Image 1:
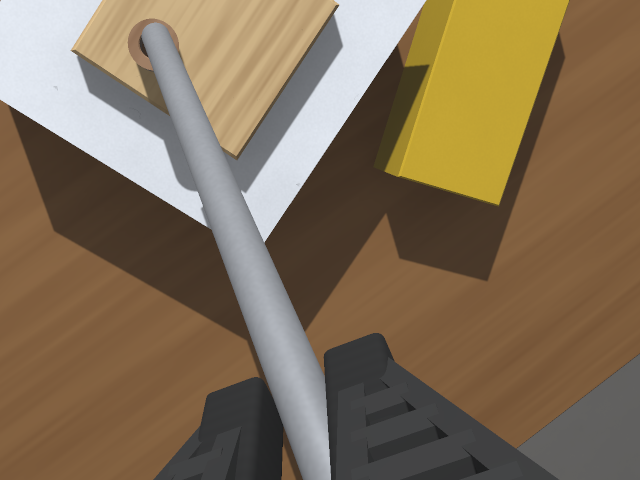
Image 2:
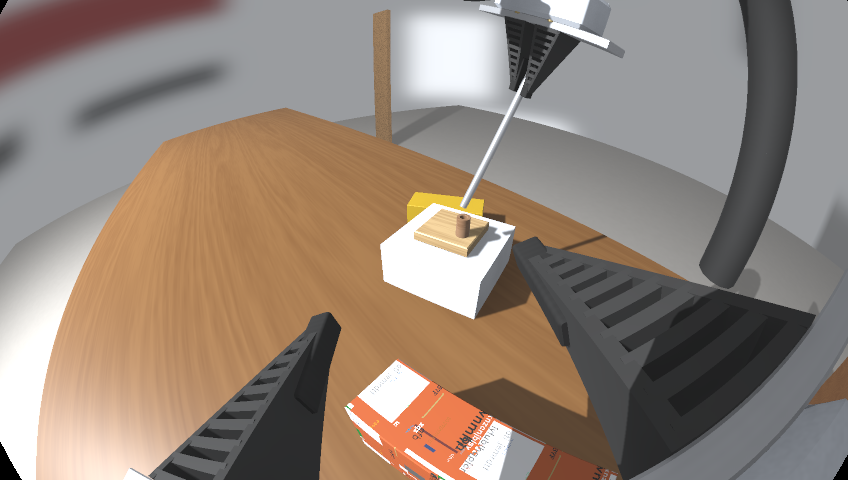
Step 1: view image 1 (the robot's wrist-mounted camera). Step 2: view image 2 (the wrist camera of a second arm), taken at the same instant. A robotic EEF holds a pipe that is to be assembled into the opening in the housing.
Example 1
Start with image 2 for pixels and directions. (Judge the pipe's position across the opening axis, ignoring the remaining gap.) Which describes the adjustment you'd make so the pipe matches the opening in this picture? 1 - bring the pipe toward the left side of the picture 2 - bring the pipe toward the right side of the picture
2
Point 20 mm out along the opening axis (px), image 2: [465, 195]
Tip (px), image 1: [155, 36]

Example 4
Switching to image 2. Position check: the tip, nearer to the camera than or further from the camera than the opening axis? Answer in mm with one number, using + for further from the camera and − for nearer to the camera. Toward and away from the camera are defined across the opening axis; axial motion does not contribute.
0
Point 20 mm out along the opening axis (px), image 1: [150, 38]

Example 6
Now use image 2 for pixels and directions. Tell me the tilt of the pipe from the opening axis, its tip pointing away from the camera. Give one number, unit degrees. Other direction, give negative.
-15
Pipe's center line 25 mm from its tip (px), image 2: [476, 179]
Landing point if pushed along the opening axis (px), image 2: [462, 216]
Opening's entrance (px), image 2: [463, 217]
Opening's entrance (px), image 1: [153, 44]
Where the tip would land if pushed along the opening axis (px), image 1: [156, 39]

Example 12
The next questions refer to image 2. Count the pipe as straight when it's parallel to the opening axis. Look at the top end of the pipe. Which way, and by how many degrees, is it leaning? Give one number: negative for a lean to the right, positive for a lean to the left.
-22°

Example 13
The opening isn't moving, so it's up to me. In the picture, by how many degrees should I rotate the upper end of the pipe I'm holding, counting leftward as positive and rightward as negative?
22°
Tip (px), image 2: [462, 206]

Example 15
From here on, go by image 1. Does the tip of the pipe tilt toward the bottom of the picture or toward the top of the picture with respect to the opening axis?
Up

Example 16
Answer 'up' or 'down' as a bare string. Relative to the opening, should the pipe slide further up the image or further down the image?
down
